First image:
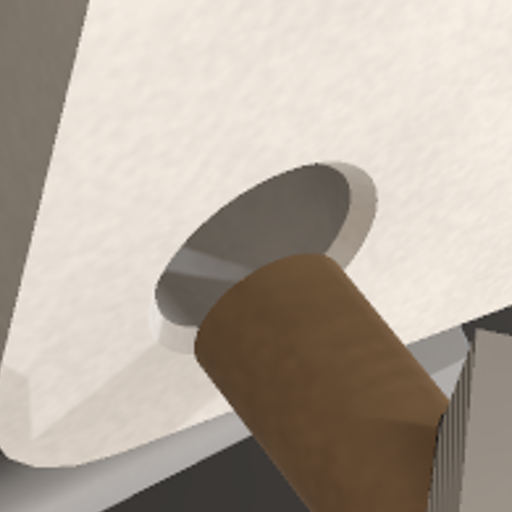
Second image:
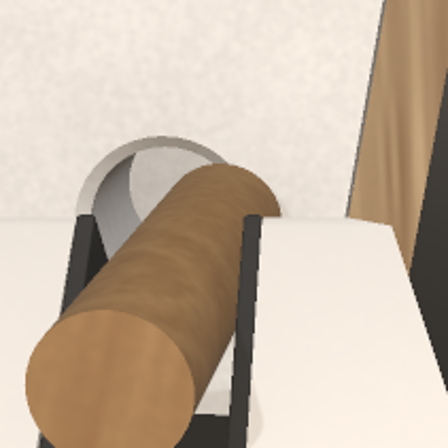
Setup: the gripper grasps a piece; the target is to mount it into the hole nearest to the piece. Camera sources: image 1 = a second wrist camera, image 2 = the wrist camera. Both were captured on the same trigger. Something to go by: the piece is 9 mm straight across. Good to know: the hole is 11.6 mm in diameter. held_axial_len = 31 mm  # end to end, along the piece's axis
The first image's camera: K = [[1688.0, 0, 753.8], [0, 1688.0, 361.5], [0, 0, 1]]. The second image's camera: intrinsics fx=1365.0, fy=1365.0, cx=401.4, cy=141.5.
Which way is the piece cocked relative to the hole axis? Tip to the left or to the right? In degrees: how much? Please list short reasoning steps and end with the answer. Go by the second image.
Tip at (222, 221)
30 mm back along its center line: (116, 381)
If it were straight, that would be at (141, 354)
The difference has a component of 27.0 px to the left
At about 18.87 px/mm, that's 27.0 / 18.87 = 1.4 mm
Its back end leans asin(1.4 / 30) = 3° that way, so its tip points to the right
Answer: right, 3 degrees
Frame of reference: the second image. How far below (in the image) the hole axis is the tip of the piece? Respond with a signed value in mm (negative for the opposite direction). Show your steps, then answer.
Tip at (222, 221), hole at (165, 225)
Gap along the axis ≈ 0.5 mm
Pushed straight in, it lands at (223, 220)
Its miss has a component of 5.4 px toward the top of the picture
Scale that way ≈ 13.04 px/mm
Offset = 5.4 / 13.04 = 0.4 mm
Answer: -0.4
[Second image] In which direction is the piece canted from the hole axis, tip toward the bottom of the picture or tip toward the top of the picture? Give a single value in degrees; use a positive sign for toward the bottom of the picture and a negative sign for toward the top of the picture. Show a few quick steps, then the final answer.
Tip at (222, 221)
30 mm back along its center line: (116, 381)
If it were straight, that would be at (141, 354)
The difference has a component of 27.9 px toward the bottom of the picture
At about 18.09 px/mm, that's 27.9 / 18.09 = 1.5 mm
Its back end leans asin(1.5 / 30) = 3° that way, so its tip points toward the top of the picture
Answer: -3
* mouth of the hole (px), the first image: (267, 260)
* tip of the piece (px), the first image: (270, 315)
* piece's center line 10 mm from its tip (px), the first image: (375, 448)
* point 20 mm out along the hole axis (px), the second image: (104, 303)
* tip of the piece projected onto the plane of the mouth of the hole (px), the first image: (265, 309)
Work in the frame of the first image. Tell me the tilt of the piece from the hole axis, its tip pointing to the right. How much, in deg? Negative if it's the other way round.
1
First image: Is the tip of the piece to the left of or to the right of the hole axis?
left
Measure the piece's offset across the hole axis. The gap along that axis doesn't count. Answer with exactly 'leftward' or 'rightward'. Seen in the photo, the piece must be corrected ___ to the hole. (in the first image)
rightward
